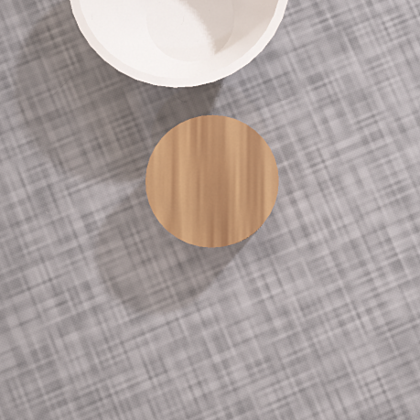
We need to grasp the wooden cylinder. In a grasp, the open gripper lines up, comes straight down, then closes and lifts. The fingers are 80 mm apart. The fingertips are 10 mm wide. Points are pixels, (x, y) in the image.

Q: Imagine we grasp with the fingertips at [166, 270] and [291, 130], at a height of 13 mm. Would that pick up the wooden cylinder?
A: Yes.
